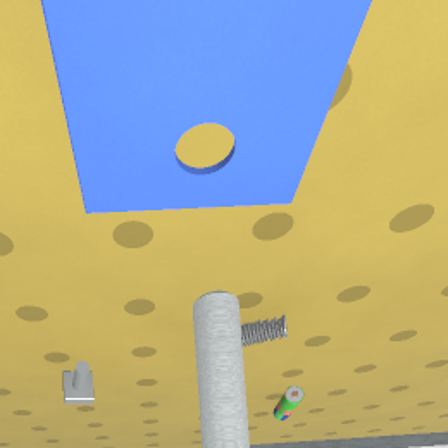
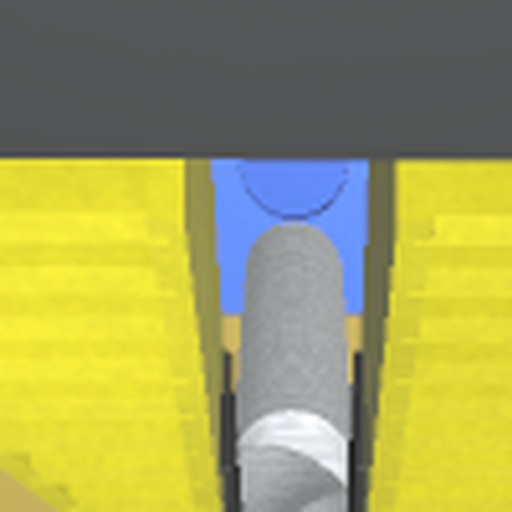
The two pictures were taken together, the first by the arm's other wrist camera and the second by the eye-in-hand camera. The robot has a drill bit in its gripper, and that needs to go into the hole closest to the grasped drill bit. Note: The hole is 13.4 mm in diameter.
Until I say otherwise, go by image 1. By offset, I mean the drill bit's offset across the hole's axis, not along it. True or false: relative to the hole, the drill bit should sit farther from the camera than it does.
False
